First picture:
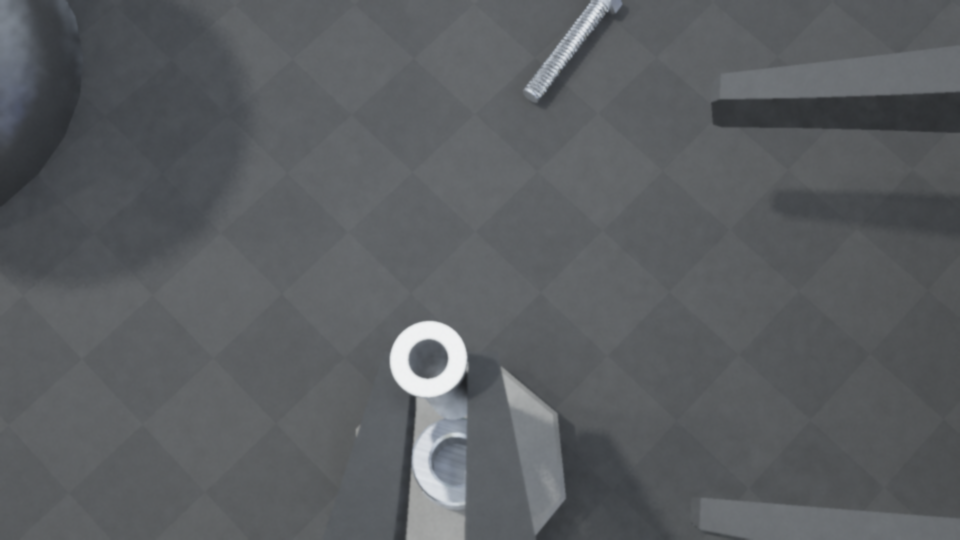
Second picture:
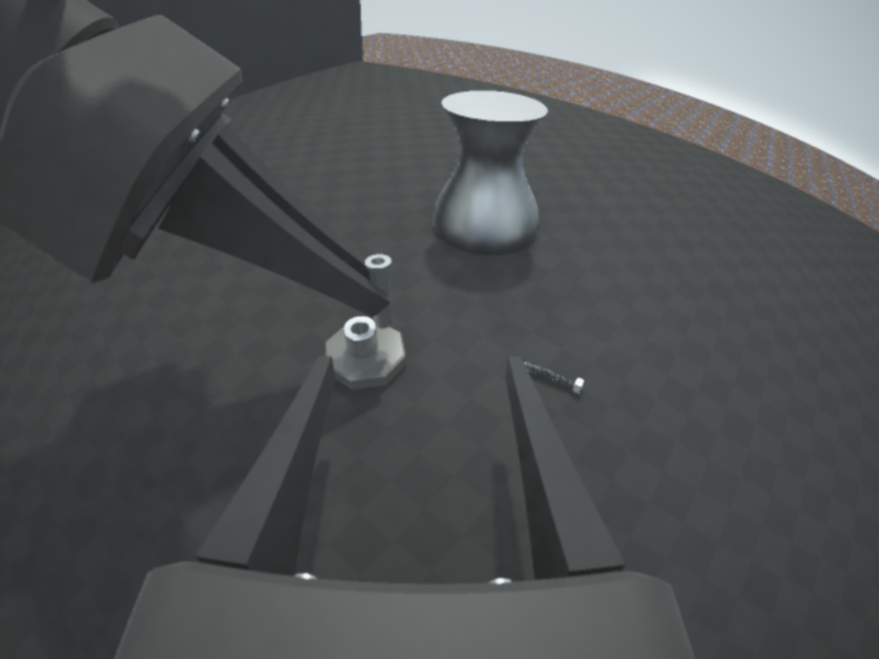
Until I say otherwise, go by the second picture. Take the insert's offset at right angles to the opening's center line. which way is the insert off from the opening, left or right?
right
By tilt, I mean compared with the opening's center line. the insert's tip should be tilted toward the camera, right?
no
